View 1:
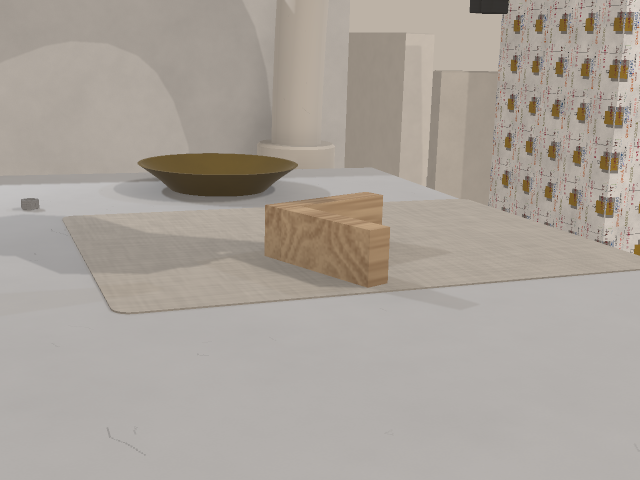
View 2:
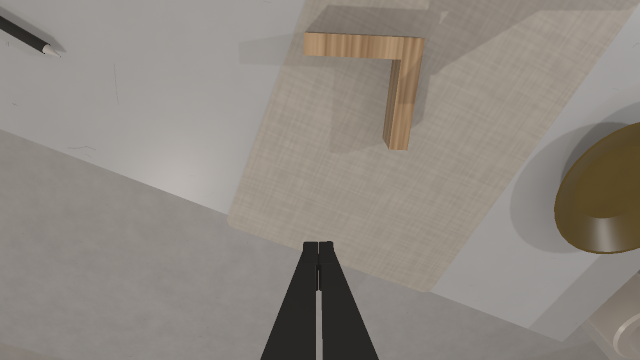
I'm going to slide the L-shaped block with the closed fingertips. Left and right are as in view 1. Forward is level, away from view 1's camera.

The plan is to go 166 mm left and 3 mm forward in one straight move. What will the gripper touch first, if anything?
Nothing
